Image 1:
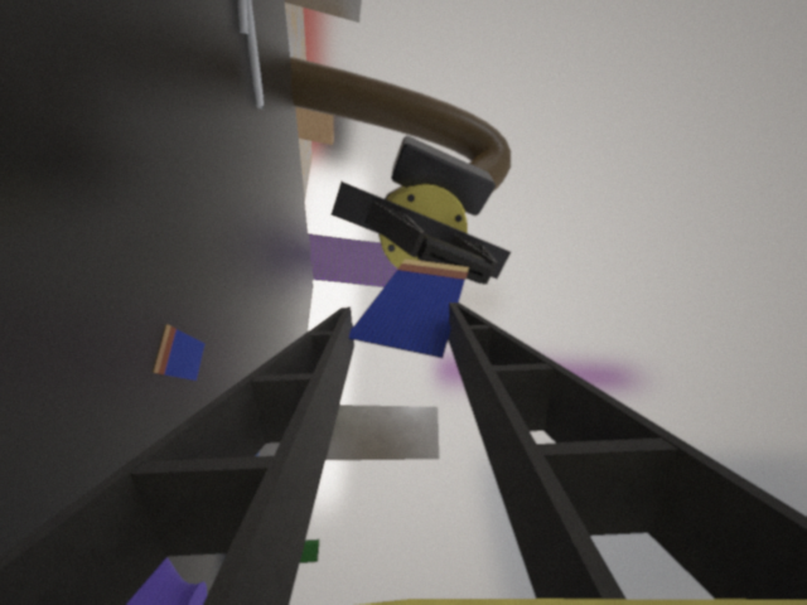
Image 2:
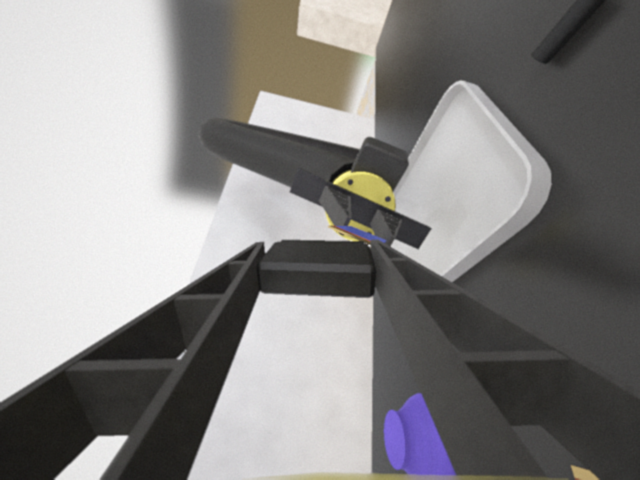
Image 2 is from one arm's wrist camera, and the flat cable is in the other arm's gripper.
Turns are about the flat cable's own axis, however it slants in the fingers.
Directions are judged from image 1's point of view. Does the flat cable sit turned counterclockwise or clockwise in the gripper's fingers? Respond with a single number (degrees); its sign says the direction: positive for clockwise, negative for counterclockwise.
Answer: 3
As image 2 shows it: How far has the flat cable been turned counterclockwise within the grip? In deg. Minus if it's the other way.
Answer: 3
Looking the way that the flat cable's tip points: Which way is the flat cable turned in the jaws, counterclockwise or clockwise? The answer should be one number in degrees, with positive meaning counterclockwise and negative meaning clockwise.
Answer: -3
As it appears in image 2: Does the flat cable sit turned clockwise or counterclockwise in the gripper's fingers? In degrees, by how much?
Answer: Counterclockwise, 3°
